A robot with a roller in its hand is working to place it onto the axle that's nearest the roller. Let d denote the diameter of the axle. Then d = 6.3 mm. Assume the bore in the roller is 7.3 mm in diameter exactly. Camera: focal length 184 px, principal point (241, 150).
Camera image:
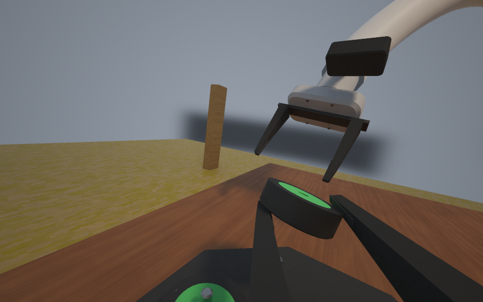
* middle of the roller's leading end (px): (293, 215)
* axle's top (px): (278, 257)
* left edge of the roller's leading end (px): (259, 197)
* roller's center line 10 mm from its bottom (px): (300, 201)
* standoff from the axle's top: 33.6 mm
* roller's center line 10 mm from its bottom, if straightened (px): (296, 201)
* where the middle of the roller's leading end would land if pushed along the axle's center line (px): (285, 260)
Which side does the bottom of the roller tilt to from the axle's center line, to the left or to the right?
left
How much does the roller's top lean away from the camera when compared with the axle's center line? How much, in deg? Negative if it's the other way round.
11
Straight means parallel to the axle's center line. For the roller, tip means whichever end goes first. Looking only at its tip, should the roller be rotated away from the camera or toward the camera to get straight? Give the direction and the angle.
Away from the camera, 11°
